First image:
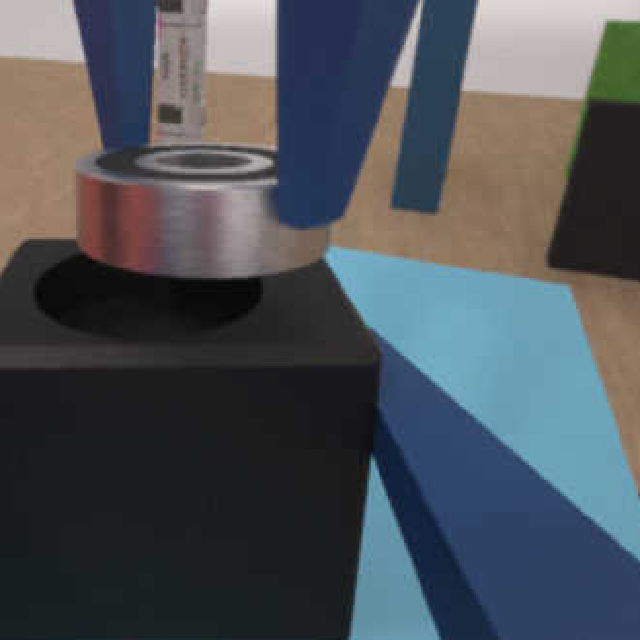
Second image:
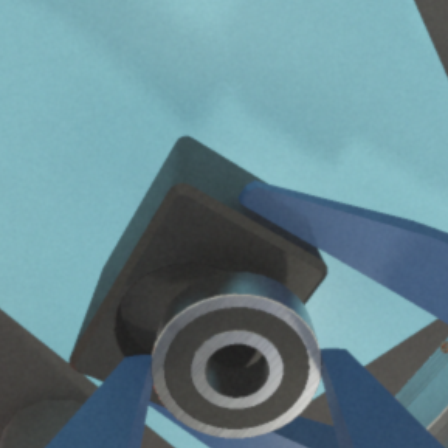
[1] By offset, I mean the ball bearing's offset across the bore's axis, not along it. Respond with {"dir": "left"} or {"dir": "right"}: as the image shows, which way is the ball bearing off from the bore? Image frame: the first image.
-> {"dir": "right"}
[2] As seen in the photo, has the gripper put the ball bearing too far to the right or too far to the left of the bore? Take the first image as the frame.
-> It has put it too far to the right.
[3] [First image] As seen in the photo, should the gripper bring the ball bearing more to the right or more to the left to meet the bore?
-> It should bring it more to the left.
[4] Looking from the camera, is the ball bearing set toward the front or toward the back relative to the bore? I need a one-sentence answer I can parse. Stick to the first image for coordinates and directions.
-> It is set toward the front.
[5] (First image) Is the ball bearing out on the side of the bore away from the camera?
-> No
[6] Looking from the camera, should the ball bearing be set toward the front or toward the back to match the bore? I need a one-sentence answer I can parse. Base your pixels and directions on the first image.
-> It should be set toward the back.
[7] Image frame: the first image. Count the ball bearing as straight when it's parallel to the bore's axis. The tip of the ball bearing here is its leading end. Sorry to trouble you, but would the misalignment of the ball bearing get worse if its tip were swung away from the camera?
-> No
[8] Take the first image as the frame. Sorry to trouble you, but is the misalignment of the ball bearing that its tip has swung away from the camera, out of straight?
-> No
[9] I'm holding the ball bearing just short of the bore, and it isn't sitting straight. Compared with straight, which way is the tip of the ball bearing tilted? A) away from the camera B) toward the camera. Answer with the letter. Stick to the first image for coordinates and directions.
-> B
